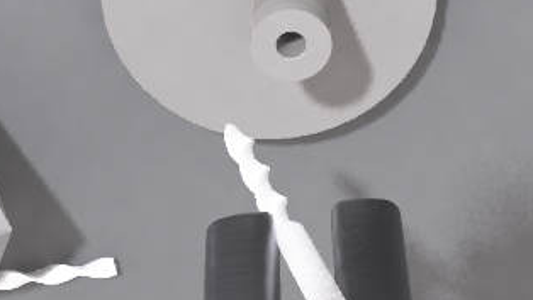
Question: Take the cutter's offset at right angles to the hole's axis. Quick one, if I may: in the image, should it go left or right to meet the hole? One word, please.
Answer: right

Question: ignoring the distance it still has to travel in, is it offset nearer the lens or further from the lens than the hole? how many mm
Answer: further from the lens, 1.6 mm

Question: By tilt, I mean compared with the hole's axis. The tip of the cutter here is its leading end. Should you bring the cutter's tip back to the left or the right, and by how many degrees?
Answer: The right, 13°

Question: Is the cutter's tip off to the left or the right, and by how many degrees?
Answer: The left, 13°

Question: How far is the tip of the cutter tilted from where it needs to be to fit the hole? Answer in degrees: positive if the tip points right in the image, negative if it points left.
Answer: -13°

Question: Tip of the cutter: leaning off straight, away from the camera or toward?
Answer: Away

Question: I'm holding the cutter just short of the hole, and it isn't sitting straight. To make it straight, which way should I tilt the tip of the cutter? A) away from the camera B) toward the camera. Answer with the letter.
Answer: B

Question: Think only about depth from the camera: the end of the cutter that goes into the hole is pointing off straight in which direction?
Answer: Away from the camera
